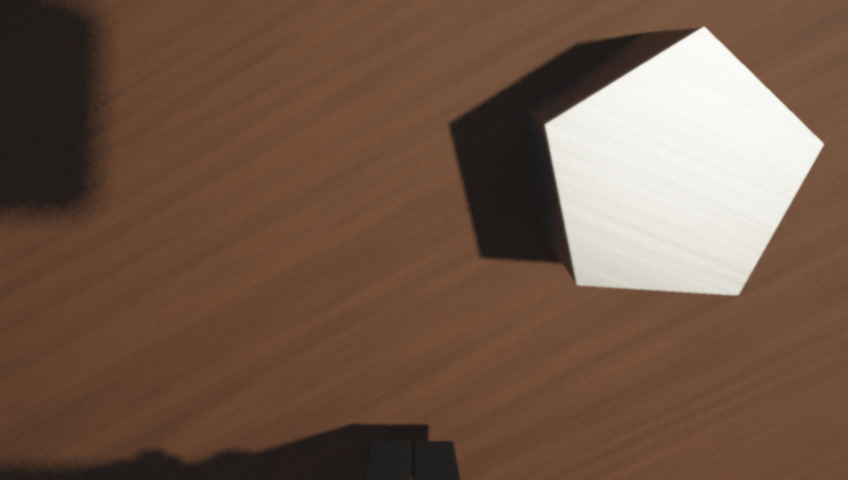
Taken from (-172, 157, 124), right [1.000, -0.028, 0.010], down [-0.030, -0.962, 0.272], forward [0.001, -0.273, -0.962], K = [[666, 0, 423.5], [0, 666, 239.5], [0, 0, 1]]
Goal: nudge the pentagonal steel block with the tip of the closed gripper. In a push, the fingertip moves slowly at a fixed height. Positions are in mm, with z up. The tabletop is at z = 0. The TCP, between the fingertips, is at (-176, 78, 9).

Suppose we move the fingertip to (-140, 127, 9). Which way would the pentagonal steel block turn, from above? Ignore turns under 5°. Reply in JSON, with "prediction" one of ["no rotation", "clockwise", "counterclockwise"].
{"prediction": "no rotation"}

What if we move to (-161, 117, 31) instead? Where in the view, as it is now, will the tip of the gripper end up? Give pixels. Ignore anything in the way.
(500, 320)

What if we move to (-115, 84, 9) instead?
(721, 427)
